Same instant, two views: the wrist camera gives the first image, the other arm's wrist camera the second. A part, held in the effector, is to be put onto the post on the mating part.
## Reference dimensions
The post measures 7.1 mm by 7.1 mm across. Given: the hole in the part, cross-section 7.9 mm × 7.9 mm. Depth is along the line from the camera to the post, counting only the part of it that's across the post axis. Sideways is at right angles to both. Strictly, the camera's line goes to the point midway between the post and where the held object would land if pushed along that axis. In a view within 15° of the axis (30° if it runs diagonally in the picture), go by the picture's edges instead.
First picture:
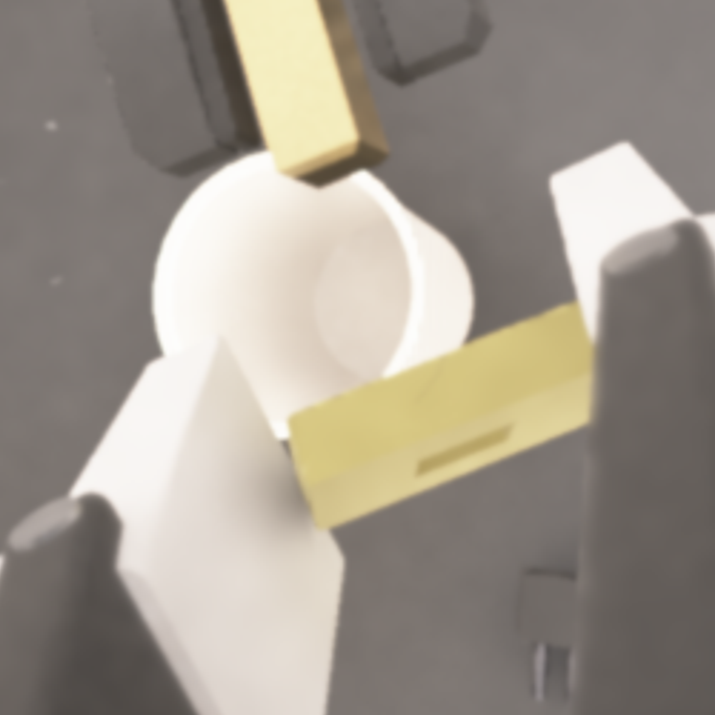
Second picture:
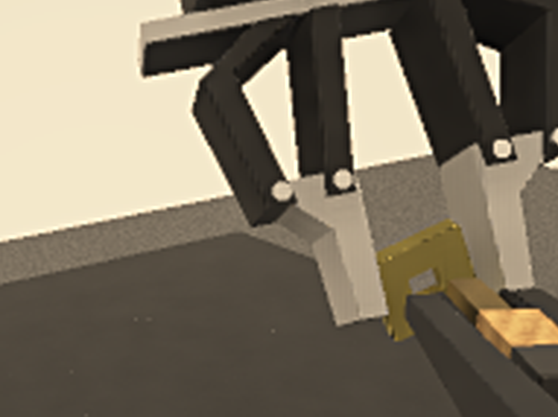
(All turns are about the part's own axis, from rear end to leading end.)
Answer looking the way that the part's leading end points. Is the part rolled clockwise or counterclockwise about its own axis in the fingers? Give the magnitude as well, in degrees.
17 degrees clockwise
